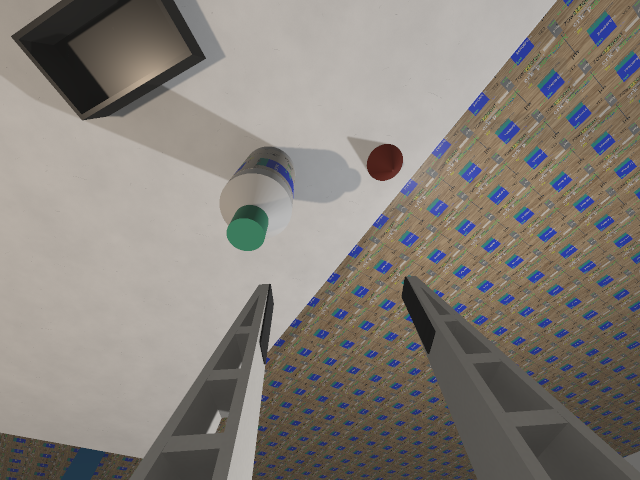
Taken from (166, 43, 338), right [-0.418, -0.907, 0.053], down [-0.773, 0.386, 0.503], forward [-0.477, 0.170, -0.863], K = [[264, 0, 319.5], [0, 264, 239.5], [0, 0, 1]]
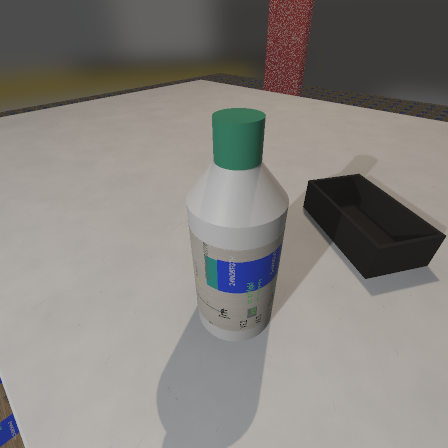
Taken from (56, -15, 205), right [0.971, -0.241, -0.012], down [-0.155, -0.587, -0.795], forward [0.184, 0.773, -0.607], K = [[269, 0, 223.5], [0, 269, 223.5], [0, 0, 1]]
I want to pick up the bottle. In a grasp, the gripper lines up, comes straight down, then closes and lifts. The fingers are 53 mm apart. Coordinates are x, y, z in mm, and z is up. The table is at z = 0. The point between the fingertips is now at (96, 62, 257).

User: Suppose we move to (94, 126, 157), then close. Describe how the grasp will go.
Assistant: It's held firmly, and lifts cleanly.
